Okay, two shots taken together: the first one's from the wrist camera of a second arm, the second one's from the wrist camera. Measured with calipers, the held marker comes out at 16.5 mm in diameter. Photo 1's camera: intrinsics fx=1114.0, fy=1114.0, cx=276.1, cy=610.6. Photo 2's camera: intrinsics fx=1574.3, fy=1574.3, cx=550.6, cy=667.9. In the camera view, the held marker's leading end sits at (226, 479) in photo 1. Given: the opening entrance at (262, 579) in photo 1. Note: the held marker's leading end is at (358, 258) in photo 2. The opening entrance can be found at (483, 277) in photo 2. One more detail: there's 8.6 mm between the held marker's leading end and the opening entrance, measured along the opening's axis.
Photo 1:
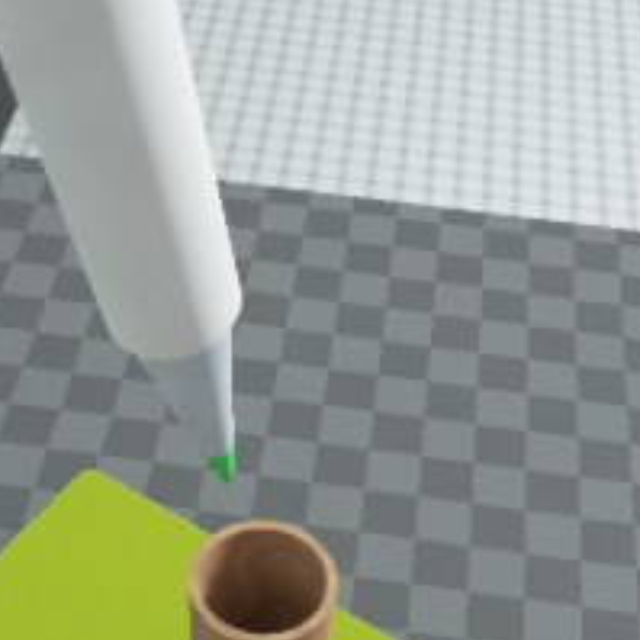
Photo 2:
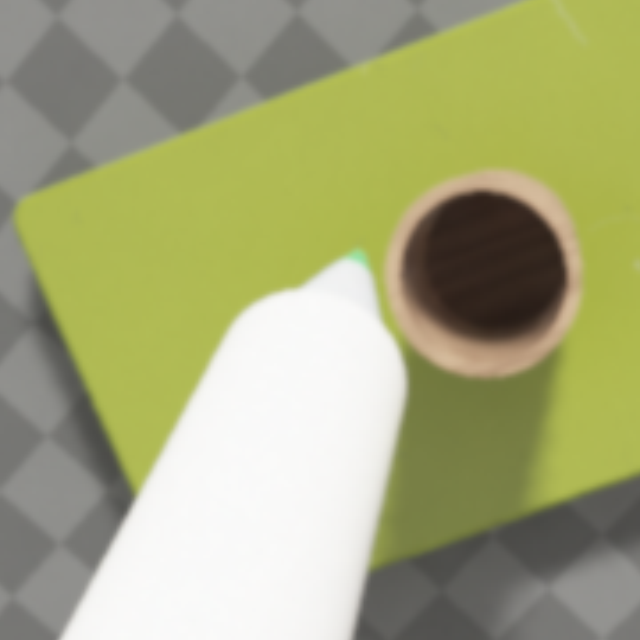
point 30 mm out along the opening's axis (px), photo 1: (270, 447)
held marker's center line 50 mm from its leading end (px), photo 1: (152, 238)
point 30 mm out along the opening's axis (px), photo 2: (469, 300)
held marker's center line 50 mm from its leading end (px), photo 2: (294, 429)
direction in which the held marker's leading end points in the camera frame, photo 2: [0.00, -0.51, 0.86]
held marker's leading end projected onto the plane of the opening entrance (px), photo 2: (367, 253)
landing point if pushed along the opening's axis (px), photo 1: (226, 514)
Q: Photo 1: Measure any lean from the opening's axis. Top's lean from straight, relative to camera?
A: 7.8° toward the camera.
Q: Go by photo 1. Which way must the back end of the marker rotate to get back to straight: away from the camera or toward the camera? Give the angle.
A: Away from the camera, 7.8°
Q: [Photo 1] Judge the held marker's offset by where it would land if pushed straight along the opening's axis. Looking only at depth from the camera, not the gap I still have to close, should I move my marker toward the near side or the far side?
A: Toward the near side.
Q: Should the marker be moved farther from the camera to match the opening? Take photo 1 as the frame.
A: No
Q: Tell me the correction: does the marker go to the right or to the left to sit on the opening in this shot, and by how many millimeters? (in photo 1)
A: To the right, 5.9 millimeters
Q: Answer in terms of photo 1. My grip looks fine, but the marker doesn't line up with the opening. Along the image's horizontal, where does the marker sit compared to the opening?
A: To the left of it.
